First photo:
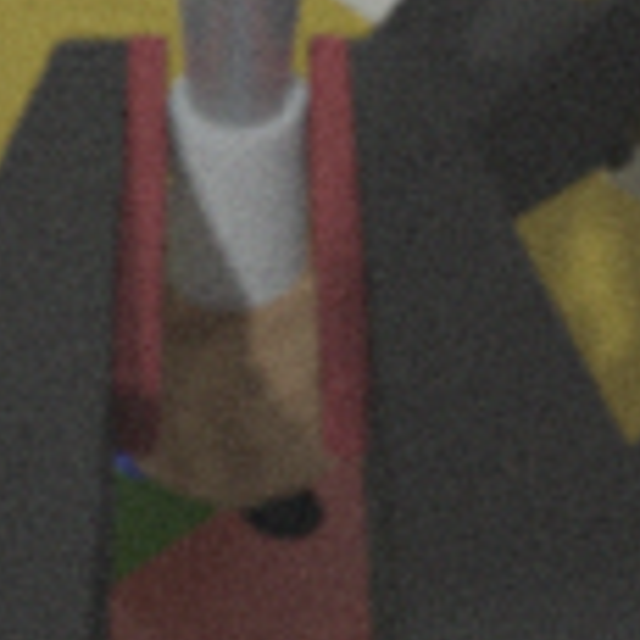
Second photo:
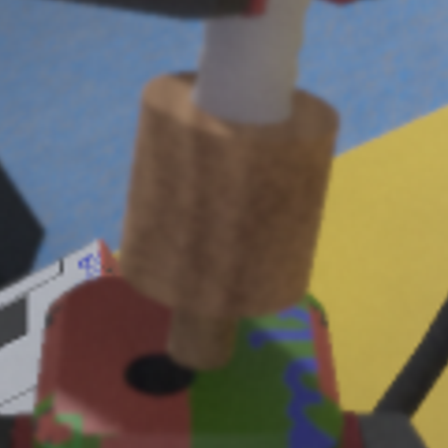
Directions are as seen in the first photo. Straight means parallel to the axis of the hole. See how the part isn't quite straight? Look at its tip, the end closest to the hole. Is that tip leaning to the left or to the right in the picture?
Right
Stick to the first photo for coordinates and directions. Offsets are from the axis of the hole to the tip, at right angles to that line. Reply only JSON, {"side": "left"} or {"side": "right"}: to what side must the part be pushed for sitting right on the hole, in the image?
{"side": "right"}
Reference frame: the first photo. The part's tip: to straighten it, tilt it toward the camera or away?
Toward, by 4°.
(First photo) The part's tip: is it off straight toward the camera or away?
Away, by 4°.
